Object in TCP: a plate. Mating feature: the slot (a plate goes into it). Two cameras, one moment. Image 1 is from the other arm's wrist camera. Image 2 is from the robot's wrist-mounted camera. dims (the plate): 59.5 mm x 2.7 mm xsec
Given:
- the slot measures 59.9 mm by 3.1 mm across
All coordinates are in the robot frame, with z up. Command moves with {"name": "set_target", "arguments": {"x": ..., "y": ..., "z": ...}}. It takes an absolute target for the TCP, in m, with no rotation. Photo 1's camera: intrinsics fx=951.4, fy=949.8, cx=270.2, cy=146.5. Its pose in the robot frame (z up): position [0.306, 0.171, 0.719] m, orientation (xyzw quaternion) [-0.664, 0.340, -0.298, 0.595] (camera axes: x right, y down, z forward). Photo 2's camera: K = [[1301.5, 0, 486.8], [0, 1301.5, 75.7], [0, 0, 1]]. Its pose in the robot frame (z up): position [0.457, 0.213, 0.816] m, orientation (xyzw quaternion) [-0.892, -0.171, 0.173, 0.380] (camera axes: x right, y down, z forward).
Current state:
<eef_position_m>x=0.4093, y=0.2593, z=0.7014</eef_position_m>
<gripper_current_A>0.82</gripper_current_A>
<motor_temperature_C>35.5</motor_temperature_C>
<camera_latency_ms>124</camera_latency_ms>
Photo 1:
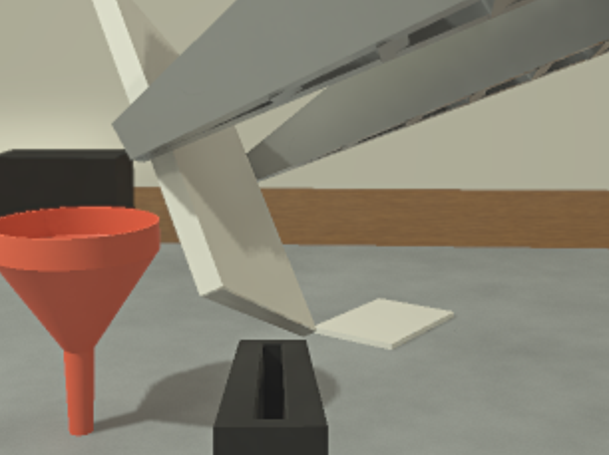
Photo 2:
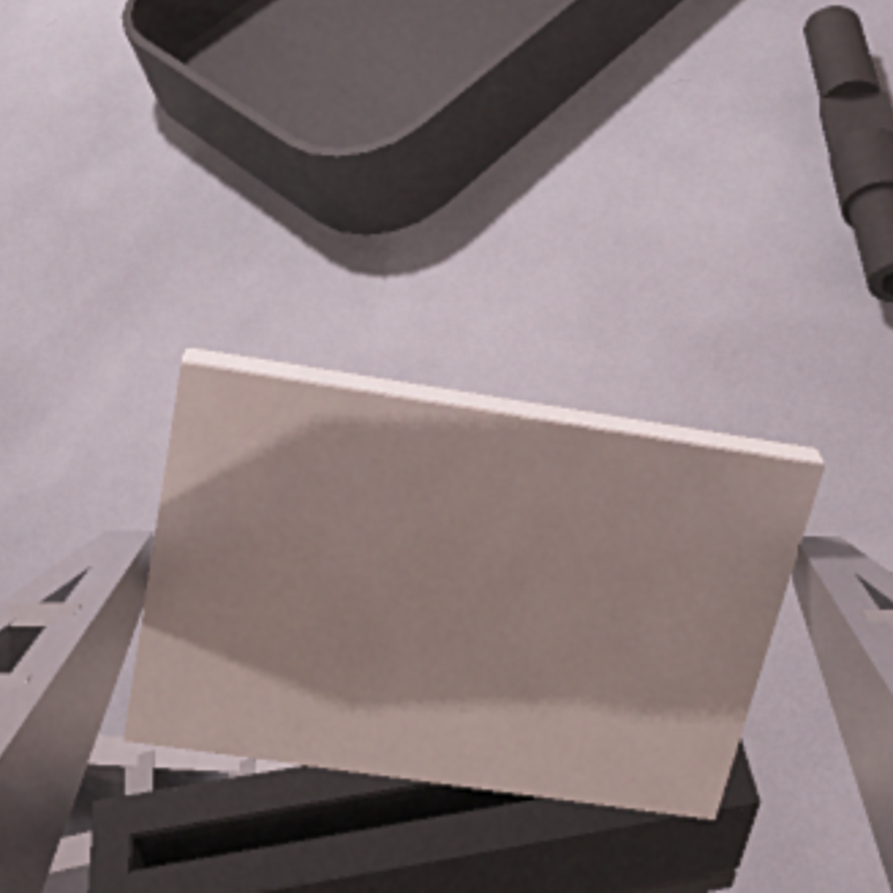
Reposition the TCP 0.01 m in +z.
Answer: {"name": "set_target", "arguments": {"x": 0.4093, "y": 0.2593, "z": 0.7114}}
